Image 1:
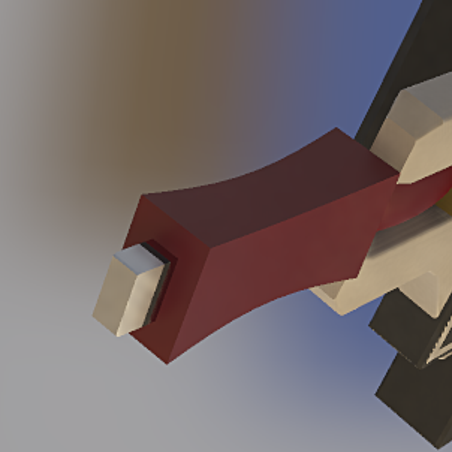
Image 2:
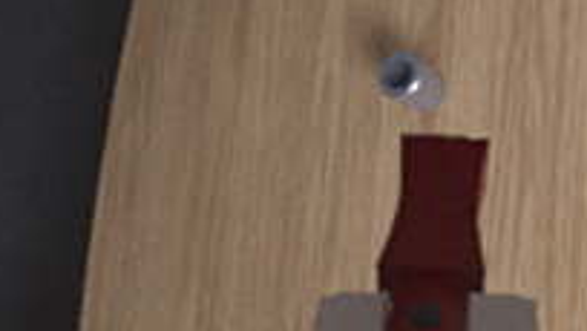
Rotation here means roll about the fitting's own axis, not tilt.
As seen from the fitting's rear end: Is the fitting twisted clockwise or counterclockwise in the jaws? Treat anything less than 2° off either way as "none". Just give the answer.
clockwise

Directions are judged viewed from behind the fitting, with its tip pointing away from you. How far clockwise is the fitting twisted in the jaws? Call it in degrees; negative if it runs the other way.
4
